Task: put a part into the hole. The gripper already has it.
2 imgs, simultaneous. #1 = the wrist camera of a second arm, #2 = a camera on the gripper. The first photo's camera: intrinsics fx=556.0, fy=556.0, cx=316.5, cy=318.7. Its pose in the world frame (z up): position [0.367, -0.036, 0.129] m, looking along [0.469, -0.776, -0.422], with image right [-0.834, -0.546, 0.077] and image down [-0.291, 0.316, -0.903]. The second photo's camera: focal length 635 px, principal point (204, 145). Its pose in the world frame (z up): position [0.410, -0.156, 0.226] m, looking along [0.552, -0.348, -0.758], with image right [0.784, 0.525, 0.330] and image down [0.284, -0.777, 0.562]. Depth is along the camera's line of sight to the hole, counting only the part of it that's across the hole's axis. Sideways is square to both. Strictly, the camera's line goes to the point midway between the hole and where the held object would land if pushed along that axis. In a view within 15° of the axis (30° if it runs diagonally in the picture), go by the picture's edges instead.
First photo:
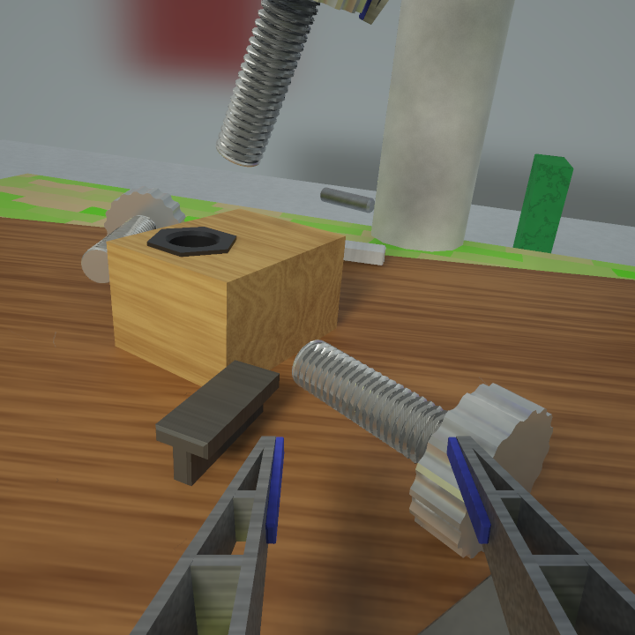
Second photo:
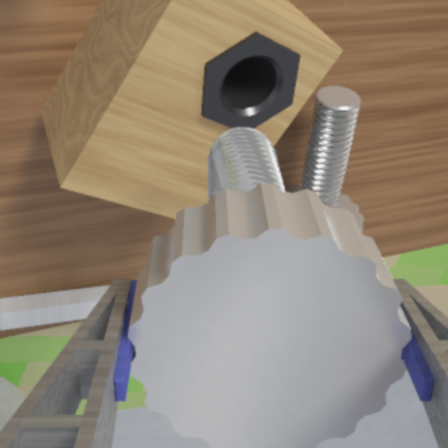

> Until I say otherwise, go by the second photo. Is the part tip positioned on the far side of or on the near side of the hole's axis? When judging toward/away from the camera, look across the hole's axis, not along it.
Near side
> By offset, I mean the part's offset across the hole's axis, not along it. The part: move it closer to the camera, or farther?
Farther
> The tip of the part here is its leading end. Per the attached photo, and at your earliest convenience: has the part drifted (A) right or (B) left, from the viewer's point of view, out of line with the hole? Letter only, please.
B
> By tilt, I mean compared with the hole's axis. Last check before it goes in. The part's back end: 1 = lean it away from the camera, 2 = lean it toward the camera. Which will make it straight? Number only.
1
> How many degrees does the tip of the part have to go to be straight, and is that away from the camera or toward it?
23°, toward the camera
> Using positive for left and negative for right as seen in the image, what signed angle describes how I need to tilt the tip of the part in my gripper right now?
8°
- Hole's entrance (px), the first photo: (193, 238)
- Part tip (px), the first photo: (238, 154)
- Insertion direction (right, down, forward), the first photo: [-0.08, 0.90, 0.42]
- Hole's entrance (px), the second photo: (251, 86)
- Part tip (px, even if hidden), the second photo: (241, 157)
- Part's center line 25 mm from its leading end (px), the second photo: (246, 195)
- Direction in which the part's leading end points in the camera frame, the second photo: [0.00, -0.38, 0.93]
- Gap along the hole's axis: 38 mm
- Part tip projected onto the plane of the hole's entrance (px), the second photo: (199, 92)
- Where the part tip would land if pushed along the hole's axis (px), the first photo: (236, 242)
